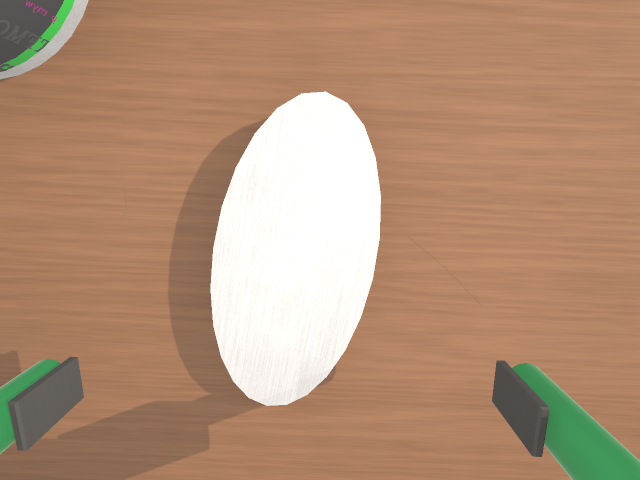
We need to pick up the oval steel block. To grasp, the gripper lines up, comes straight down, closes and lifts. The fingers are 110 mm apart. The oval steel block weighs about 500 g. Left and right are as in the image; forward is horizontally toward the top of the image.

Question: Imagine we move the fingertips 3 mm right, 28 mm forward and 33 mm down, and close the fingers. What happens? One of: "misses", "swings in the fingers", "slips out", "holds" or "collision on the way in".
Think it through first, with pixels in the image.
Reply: Open fingertips: [144, 247] and [462, 248]
Their height above the table: 5 mm
Way in: clear.
The fingers overlap it by 11 mm from their tips.
Width at the pads: 52 mm
Once gripped, the pads press on it about 5° from head-on.
Weight: about 500 g
Center of mass: [295, 257], 3 mm horizontally from the middle of where it's gripped
The pads can hold that.
Answer: holds
